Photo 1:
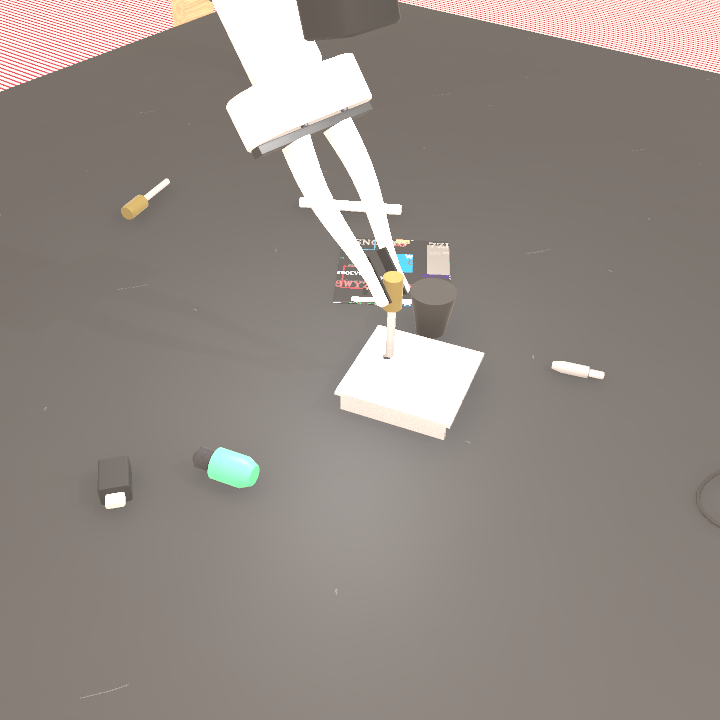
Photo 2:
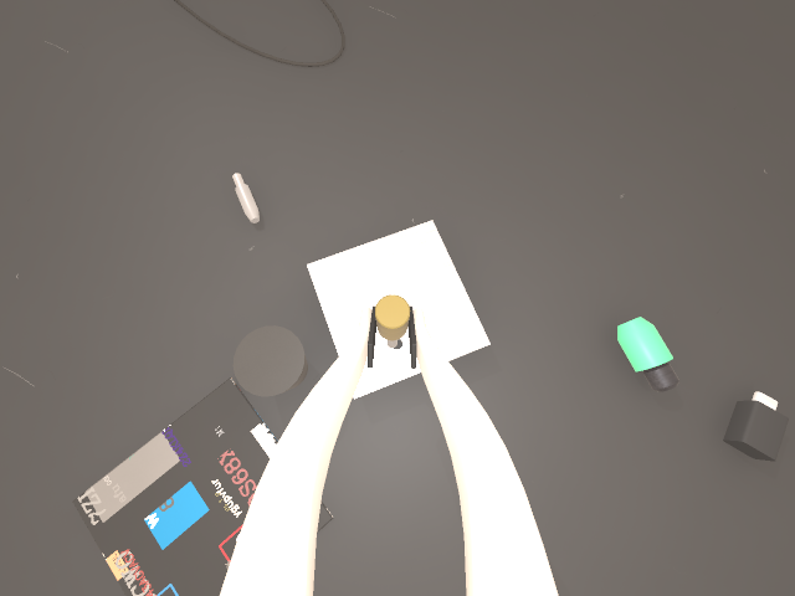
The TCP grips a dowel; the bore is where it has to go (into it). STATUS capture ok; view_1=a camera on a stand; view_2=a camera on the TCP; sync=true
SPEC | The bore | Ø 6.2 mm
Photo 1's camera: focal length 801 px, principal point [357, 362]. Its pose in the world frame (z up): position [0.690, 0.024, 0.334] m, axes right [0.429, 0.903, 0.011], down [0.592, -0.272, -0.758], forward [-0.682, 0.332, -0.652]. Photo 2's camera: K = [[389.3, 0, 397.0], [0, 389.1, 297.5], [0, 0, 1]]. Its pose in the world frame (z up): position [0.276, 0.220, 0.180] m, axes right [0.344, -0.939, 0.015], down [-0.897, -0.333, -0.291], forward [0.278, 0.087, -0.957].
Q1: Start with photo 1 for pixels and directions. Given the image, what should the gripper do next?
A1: Move the dowel 2 mm left and 2 mm closer to the camera. Then push it straight in.
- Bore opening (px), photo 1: [386, 356]
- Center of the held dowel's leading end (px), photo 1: [389, 355]
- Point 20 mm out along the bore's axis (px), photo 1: [387, 334]
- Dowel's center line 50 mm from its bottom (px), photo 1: [392, 297]
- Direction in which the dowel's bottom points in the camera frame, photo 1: [-0.01, 0.76, 0.65]
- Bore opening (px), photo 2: [396, 343]
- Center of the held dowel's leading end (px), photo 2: [392, 343]
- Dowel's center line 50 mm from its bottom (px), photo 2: [392, 321]
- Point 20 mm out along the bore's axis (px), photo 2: [397, 336]
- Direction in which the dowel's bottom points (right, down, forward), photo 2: [-0.01, 0.29, 0.96]
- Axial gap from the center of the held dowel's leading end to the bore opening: 0 mm
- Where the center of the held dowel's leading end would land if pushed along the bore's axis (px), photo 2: [392, 343]
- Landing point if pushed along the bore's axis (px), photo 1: [389, 355]

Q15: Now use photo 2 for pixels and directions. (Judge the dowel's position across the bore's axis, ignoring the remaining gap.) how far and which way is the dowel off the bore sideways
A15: 3 mm left

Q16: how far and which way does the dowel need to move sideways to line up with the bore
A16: 3 mm right
